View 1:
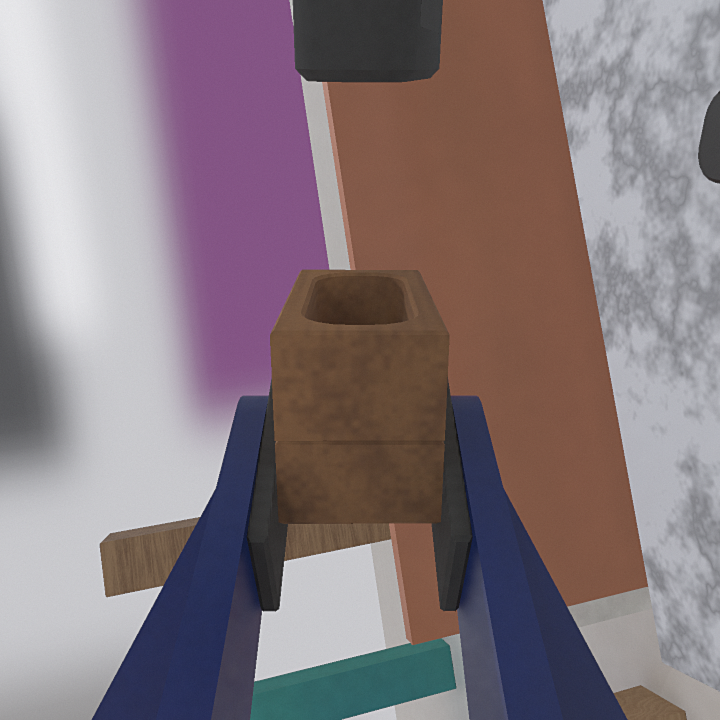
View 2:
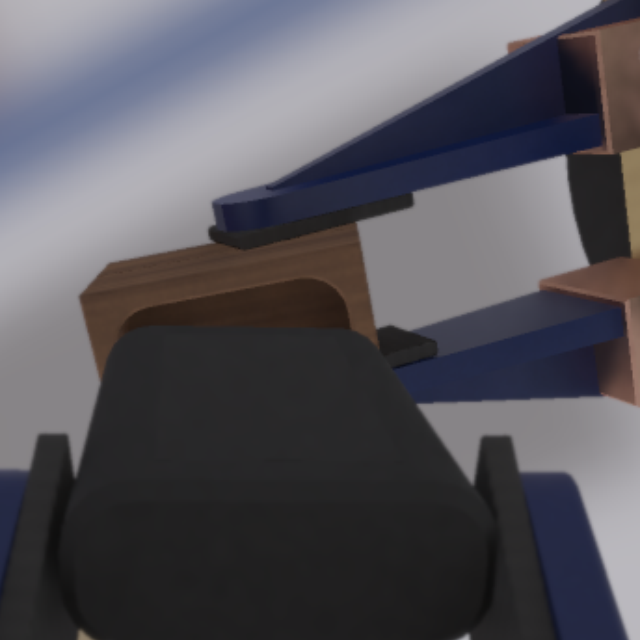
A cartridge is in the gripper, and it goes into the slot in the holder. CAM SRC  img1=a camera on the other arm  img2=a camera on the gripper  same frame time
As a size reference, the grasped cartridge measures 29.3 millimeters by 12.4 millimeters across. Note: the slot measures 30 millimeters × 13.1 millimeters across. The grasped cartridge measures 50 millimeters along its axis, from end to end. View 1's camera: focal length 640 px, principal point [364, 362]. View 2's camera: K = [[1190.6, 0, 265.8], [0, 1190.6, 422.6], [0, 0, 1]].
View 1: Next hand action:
Tilt the cartridge's back end 6° away from the camera, pivoting on its tip. Twist it 13° counterclockwise, as seen from its back end. Move the cartridge 1.8 mm left and 3.5 mm away from the camera. Then slide it straight in.
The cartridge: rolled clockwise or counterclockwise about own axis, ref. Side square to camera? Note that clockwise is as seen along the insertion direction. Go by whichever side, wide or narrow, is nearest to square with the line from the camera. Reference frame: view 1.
Clockwise
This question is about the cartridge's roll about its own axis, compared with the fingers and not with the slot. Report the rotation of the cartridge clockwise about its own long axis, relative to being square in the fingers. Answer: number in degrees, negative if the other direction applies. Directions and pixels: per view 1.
2
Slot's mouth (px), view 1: [359, 294]
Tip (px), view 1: [375, 79]
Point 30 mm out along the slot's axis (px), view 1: [359, 44]
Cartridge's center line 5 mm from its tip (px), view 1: [376, 30]
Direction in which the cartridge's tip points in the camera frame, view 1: [-0.01, 0.91, 0.42]
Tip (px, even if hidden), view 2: [245, 382]
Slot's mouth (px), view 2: [233, 343]
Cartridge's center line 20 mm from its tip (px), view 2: [256, 438]
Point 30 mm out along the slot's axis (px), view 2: [213, 415]
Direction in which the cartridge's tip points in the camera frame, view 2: [-0.07, -0.29, 0.96]
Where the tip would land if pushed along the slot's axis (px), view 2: [257, 324]
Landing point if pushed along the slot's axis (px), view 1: [373, 300]
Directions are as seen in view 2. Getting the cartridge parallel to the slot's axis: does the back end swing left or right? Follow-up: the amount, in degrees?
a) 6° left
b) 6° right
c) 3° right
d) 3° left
a
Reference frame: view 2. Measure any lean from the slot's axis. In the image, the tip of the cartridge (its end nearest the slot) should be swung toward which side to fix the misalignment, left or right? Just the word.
right
